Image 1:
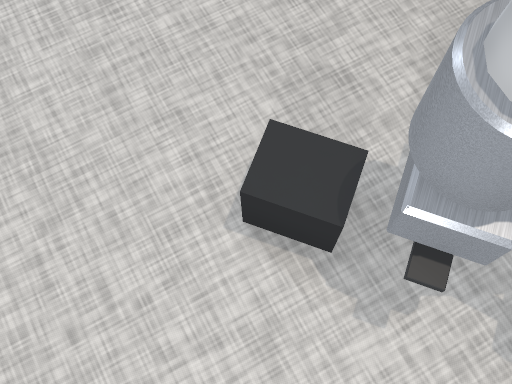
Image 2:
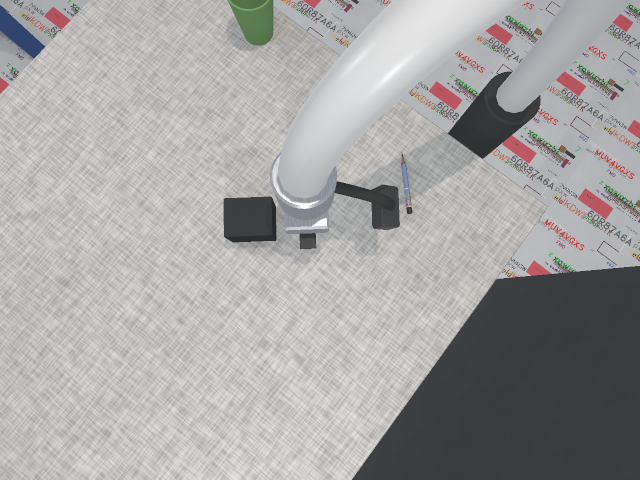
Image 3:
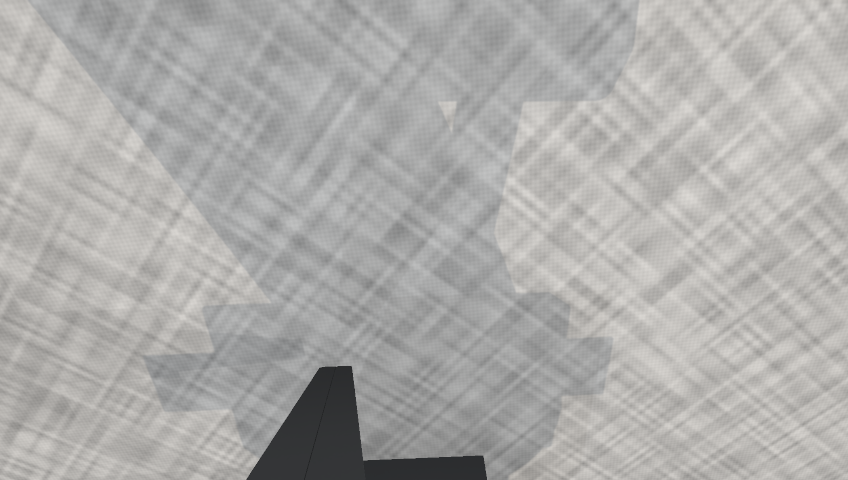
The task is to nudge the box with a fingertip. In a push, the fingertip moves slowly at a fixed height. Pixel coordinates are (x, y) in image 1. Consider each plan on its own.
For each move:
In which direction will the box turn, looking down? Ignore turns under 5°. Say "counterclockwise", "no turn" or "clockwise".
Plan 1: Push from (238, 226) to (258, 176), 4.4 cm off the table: clockwise
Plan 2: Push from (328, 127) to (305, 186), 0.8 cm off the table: no turn
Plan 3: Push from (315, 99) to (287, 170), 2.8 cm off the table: counterclockwise
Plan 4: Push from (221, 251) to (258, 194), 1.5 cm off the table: clockwise
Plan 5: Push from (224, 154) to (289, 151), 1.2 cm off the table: clockwise
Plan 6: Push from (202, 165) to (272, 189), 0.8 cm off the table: no turn
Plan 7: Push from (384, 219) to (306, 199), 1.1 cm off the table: no turn
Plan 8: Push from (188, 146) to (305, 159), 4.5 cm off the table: clockwise
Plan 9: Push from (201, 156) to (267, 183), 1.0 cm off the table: no turn
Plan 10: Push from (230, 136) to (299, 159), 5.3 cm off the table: clockwise
